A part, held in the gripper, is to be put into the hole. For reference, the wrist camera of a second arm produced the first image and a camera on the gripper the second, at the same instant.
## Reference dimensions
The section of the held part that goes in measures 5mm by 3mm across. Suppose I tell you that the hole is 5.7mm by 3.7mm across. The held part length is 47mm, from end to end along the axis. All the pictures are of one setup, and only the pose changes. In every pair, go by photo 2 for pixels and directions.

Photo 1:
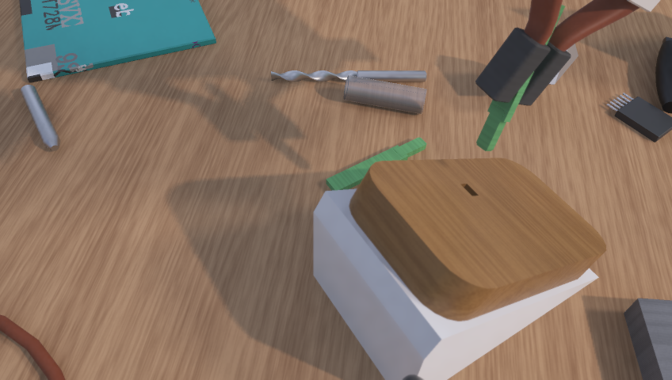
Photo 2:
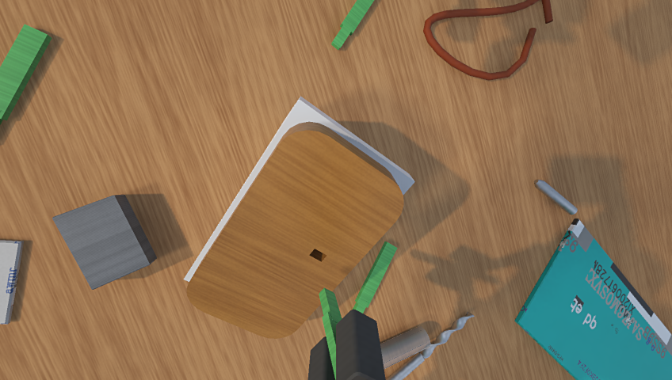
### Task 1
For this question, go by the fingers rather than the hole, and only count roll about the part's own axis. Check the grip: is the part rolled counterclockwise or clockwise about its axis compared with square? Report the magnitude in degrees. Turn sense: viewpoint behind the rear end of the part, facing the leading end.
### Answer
7.4° clockwise
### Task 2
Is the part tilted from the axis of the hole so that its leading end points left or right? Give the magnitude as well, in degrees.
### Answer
10.2° left

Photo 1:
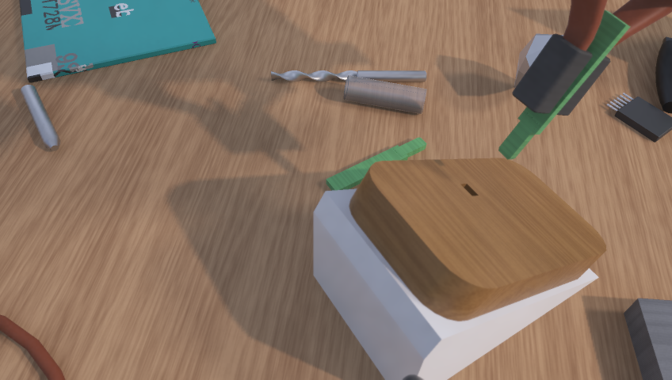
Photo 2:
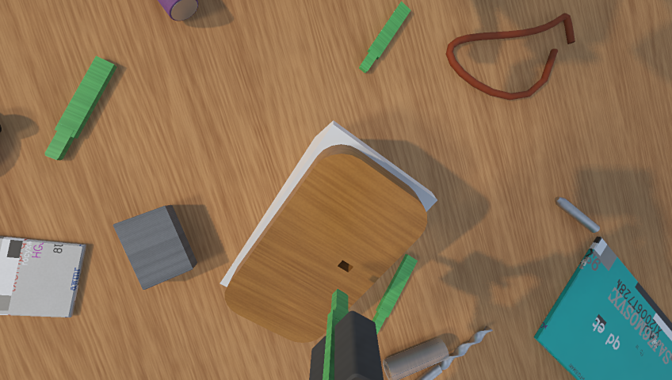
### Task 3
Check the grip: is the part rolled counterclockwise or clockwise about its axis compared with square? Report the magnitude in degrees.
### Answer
0.0°
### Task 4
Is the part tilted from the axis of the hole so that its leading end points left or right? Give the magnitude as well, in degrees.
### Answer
1.4° right

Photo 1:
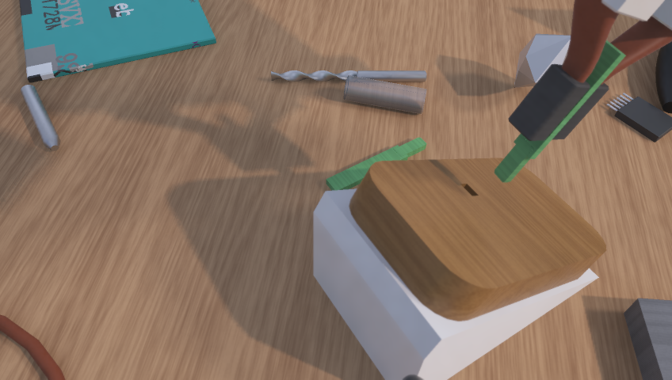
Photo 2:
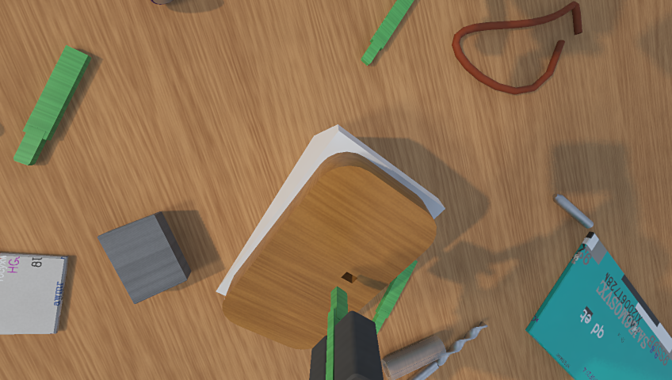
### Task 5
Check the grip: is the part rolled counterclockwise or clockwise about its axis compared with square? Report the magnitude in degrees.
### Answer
5.4° clockwise
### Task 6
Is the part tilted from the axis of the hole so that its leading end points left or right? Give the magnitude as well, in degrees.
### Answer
1.5° right

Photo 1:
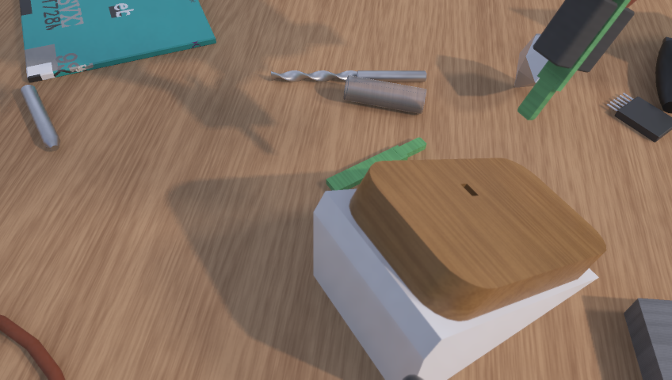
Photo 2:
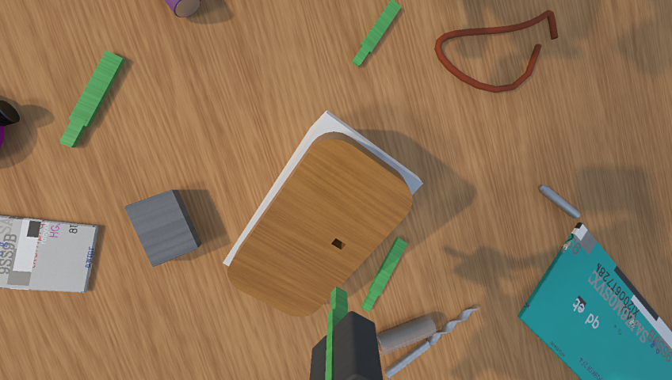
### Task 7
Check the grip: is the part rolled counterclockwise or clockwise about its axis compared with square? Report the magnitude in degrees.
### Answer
0.0°
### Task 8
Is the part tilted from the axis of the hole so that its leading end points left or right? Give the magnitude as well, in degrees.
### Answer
0.0°

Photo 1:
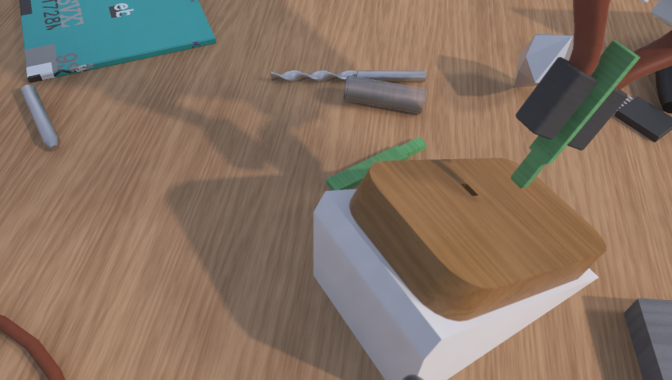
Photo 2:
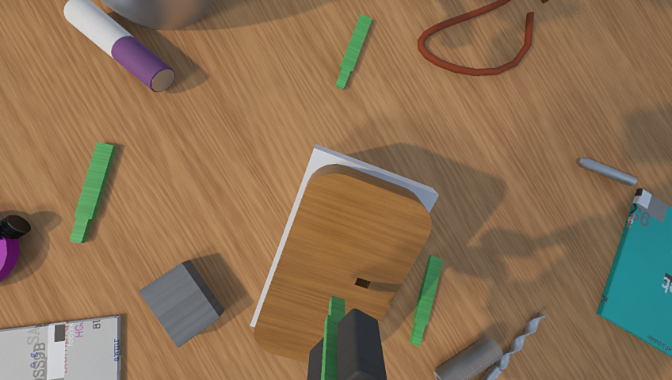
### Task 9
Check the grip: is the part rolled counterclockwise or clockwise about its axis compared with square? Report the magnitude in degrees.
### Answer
16.0° counterclockwise
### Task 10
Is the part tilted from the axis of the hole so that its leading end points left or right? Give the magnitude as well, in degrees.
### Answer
0.3° left
